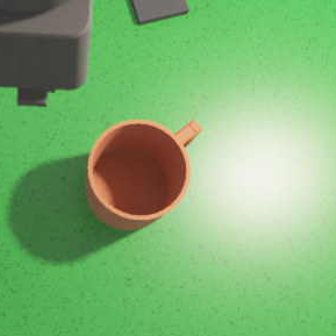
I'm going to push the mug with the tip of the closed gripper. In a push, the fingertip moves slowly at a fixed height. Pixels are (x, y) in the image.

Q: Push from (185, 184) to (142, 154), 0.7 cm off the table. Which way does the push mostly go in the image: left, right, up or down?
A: left

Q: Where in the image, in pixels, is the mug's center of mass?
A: (136, 176)

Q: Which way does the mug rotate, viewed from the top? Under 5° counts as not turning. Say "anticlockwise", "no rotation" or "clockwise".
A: anticlockwise
